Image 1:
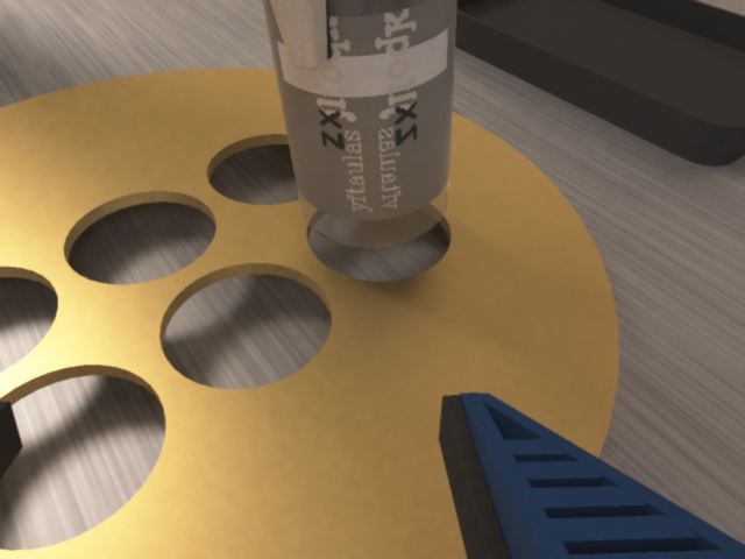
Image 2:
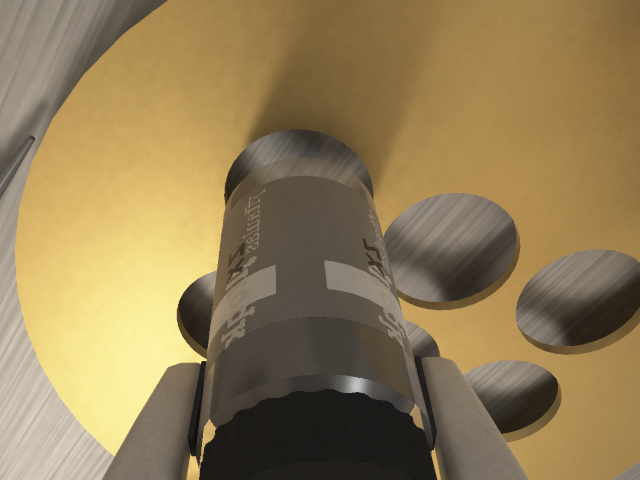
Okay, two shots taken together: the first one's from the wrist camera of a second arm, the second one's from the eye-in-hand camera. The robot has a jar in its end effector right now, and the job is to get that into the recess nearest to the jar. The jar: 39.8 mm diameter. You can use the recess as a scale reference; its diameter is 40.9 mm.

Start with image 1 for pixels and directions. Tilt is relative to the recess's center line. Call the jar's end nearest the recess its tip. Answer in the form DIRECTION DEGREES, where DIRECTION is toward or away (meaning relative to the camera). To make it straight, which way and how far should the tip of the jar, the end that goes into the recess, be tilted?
toward 2
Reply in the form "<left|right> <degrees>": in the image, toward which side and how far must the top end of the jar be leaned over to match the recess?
right 4
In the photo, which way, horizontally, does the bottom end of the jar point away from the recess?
Right
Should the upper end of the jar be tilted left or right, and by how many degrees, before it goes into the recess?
Right, 4 degrees
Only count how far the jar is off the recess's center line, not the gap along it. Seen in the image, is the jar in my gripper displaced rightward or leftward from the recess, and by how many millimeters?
Leftward, 1.3 mm
